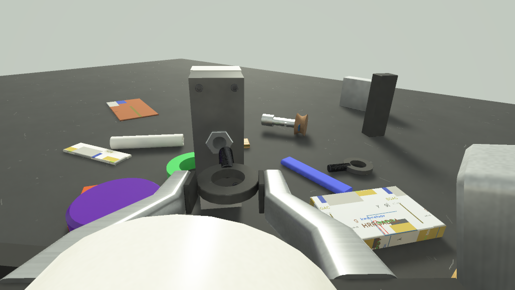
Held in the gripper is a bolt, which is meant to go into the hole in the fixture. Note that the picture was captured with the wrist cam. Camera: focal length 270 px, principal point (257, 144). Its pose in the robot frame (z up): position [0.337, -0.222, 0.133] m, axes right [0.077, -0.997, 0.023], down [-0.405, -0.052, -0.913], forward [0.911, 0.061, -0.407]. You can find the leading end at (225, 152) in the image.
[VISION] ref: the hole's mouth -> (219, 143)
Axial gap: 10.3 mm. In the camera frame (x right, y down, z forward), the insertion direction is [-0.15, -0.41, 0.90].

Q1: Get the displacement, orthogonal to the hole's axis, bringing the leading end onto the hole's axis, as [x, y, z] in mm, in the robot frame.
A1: [-0.7, 3.2, 1.4]
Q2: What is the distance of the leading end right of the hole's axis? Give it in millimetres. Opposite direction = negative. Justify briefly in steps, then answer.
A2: Leading end at (225, 152), hole at (219, 143)
Gap along the axis ≈ 10.3 mm
Pushed straight in, it lands at (224, 145)
Its miss has a component of 5.3 px right
Scale that way ≈ 1.66 px/mm
Offset = 5.3 / 1.66 = 3.2 mm
Answer: +3.2
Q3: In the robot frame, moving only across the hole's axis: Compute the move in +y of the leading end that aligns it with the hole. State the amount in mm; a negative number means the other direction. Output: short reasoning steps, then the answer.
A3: Move right ≈ -3.2 mm, along [0.22, -0.97, 0.03]
Move away from the camera ≈ -1.5 mm, along [0.01, -0.03, -1.00]
y: -3.2 × -0.97 + -1.5 × -0.03 = 3.1 mm
Answer: +3.1
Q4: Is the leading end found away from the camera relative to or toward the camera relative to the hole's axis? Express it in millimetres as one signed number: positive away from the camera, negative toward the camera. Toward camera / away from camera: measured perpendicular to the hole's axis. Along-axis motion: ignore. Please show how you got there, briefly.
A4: Leading end at (225, 152), hole at (219, 143)
Gap along the axis ≈ 10.3 mm
Pushed straight in, it lands at (224, 145)
Its miss has a component of 2.3 px away from the camera
Scale that way ≈ 1.5 px/mm
Offset = 2.3 / 1.5 = 1.5 mm
Answer: +1.5
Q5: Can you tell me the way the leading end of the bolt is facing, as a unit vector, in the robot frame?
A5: [0.98, 0.22, 0.00]
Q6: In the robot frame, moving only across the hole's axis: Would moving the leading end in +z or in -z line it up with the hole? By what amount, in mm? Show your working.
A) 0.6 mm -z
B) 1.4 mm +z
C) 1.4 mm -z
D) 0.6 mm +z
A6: Move right ≈ -3.2 mm, along [0.22, -0.97, 0.03]
Move away from the camera ≈ -1.5 mm, along [0.01, -0.03, -1.00]
z: -3.2 × 0.03 + -1.5 × -1.0 = 1.4 mm
Answer: B
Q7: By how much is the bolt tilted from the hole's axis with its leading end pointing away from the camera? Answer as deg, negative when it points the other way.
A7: 0
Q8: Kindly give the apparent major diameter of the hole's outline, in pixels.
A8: 14
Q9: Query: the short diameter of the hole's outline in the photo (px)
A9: 13
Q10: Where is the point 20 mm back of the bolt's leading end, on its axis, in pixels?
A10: (227, 169)
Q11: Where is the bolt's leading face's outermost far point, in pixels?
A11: (225, 158)
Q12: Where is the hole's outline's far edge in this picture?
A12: (219, 149)
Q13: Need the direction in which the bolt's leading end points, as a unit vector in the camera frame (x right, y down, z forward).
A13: [-0.15, -0.41, 0.90]
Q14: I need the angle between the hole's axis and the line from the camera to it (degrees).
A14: 24
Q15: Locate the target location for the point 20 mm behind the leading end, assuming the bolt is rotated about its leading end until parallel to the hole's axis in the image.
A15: (227, 169)
